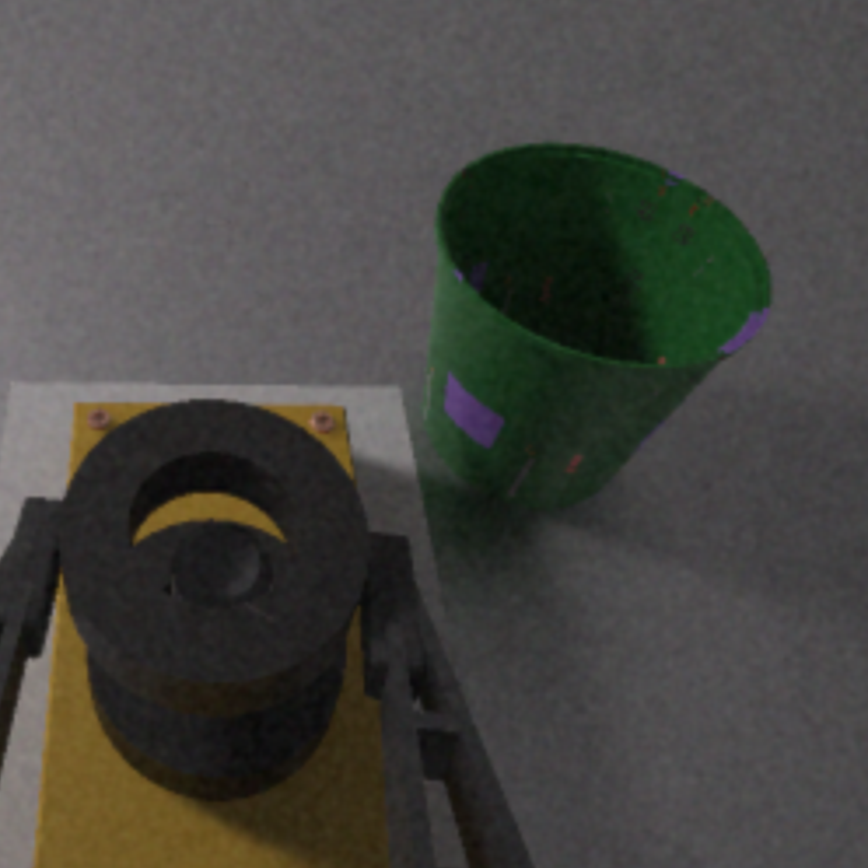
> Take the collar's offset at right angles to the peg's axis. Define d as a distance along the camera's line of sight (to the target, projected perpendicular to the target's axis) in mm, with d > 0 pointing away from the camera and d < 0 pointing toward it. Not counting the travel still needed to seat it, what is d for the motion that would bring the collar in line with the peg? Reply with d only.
0.9
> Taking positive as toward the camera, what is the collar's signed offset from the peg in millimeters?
+0.9 mm
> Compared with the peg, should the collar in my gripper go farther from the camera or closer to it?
It should go farther from the camera.
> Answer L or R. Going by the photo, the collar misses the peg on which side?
L
